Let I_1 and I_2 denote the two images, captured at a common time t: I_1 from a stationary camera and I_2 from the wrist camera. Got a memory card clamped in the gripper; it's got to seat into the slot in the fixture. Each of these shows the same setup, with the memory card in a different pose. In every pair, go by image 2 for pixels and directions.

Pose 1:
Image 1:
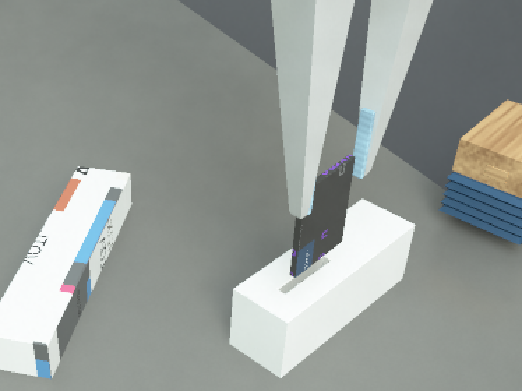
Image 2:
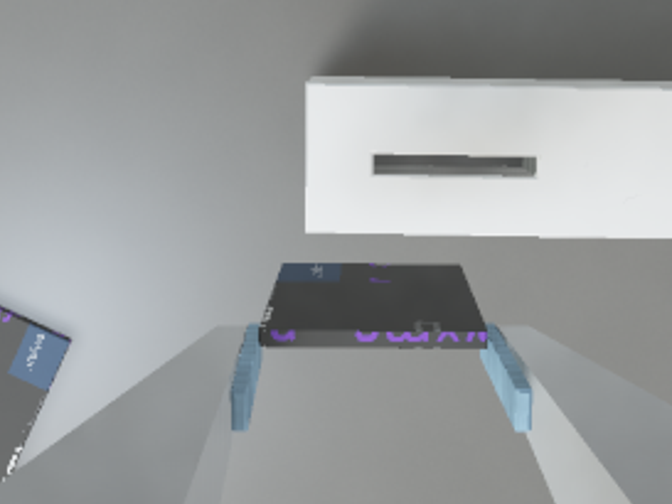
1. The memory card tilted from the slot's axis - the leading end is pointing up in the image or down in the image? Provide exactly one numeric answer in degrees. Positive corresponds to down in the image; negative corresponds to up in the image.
0

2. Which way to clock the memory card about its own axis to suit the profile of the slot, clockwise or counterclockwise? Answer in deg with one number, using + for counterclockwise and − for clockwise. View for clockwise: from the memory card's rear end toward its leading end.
-1

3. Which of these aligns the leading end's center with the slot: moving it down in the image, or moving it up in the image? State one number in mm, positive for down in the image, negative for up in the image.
-12
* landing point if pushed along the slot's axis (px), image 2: (367, 240)
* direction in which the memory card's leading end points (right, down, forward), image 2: [0.05, -0.19, 0.98]

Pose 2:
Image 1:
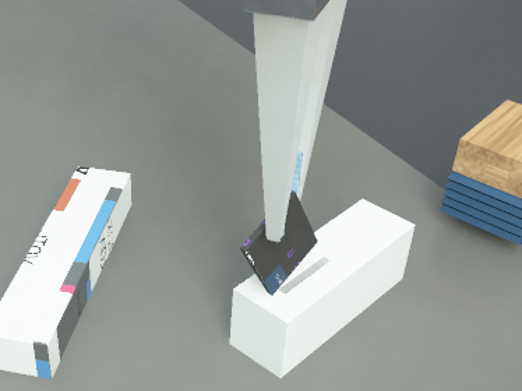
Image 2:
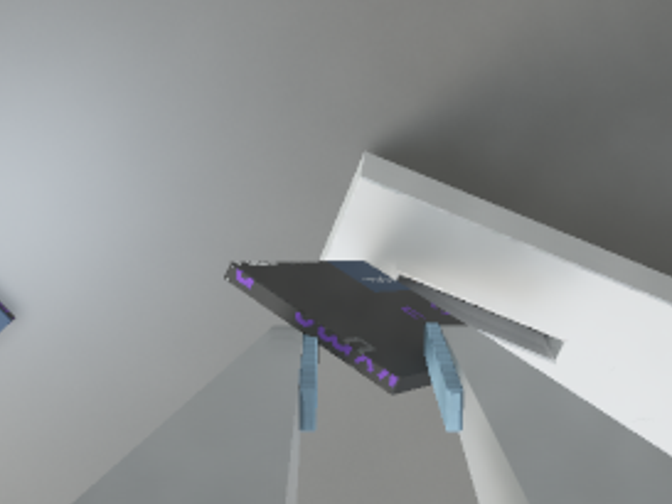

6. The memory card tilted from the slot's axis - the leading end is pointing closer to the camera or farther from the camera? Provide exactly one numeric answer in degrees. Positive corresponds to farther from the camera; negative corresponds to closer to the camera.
19

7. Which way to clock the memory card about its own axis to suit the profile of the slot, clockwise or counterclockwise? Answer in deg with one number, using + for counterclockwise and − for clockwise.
3

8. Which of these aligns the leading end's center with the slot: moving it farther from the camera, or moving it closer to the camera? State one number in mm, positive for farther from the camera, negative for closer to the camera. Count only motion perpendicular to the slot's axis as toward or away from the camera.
4
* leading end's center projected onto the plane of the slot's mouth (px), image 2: (430, 297)
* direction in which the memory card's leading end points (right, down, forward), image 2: [0.51, 0.02, 0.86]

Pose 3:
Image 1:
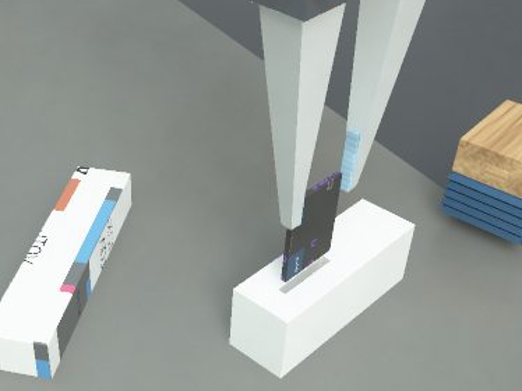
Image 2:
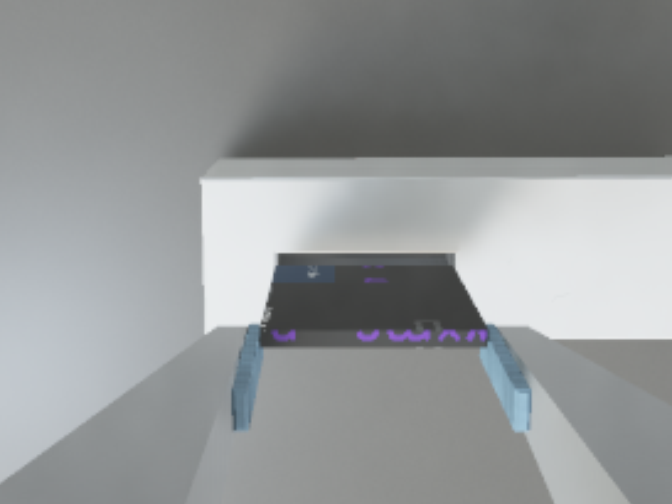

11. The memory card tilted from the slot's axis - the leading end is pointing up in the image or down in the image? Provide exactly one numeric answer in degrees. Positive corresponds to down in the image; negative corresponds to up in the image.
0

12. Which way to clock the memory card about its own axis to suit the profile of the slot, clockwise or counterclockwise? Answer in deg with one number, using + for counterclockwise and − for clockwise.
0

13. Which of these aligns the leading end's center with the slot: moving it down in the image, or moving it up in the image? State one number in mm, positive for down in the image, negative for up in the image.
0
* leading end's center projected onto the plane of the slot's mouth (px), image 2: (363, 265)
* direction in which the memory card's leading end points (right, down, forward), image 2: [0.01, -0.18, 0.98]

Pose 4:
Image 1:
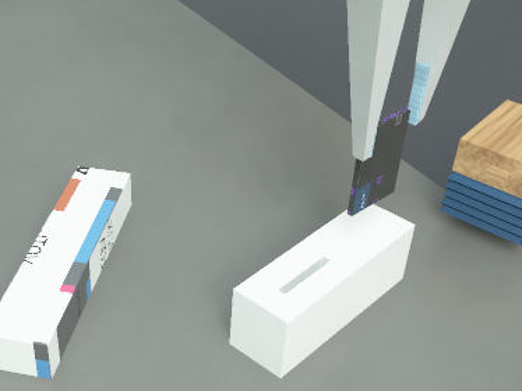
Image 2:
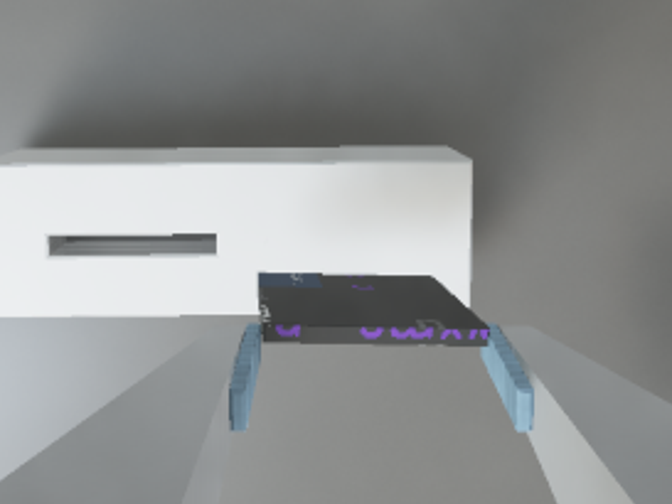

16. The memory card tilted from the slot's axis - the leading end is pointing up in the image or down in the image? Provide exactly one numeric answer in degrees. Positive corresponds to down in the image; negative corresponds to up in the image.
2

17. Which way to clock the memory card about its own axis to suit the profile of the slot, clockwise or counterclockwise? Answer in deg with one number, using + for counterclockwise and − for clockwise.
2

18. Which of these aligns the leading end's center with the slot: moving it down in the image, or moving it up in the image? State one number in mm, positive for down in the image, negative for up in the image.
-2
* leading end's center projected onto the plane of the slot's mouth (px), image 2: (340, 259)
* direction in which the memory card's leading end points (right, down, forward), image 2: [-0.08, -0.13, 0.99]

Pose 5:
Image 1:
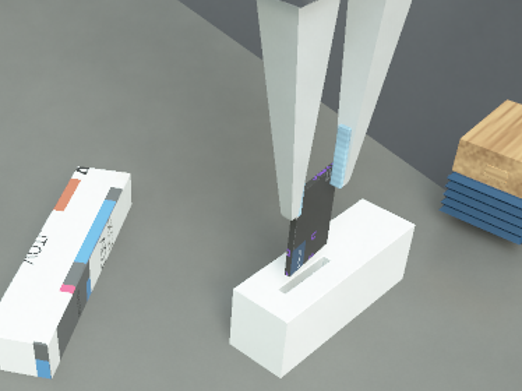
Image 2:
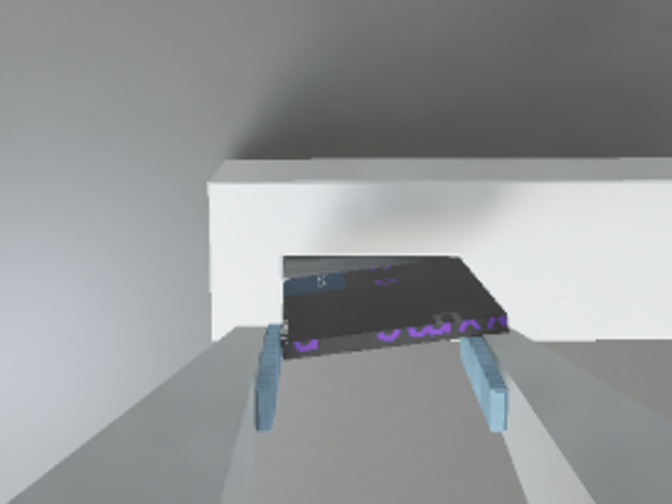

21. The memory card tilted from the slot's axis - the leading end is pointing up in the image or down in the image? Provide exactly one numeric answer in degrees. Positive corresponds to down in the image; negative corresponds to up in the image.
2

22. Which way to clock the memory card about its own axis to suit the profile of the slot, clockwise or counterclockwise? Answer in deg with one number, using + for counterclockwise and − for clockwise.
-7

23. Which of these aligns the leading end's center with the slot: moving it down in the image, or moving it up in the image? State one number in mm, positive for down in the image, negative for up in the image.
0
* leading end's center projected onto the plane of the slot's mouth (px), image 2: (370, 264)
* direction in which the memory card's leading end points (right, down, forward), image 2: [-0.02, -0.16, 0.99]
